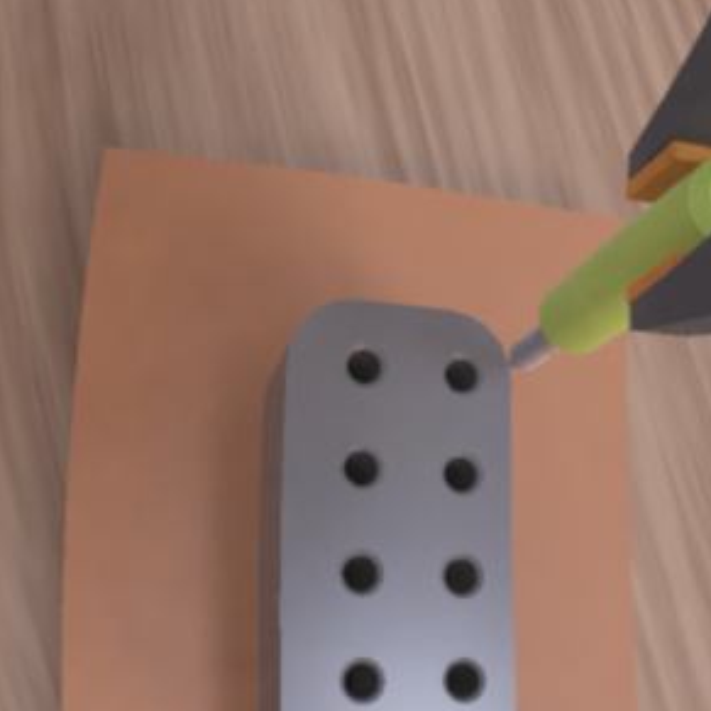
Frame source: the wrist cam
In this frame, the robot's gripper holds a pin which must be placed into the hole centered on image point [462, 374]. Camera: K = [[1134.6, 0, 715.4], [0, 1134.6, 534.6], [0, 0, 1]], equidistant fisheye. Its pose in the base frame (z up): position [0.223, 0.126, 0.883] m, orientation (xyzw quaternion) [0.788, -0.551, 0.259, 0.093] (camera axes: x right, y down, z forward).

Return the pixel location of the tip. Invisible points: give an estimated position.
[510, 365]
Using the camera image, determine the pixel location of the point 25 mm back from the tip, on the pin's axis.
[555, 331]
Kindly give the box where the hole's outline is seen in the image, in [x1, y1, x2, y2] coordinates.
[446, 357, 479, 391]
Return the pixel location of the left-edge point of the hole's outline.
[446, 372]
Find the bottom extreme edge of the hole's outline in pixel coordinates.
[461, 391]
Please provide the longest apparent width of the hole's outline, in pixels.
35
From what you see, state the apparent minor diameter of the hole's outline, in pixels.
32
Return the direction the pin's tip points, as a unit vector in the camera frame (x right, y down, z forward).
[-0.46, 0.09, 0.88]
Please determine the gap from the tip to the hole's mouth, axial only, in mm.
2
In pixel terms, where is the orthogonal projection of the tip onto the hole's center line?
[465, 371]
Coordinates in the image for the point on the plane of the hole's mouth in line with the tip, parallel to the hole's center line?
[507, 367]
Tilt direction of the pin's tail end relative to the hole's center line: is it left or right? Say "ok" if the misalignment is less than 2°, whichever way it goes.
left
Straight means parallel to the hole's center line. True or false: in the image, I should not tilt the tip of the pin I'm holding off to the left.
False
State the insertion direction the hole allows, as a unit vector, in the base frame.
[0.00, 0.00, -1.00]
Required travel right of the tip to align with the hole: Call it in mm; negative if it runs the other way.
-9
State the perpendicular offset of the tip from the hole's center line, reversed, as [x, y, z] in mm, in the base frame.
[-5.1, 7.5, 0.0]
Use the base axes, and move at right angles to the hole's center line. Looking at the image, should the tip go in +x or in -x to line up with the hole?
-x
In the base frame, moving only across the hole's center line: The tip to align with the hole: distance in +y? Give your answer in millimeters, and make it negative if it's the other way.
+8
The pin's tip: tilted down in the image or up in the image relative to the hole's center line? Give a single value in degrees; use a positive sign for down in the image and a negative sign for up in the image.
-3.4
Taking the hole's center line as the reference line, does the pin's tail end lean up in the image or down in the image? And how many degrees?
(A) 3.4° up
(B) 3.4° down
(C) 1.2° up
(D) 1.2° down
B
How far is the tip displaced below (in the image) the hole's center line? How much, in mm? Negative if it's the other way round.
-3
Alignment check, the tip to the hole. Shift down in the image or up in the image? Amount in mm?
3 mm down
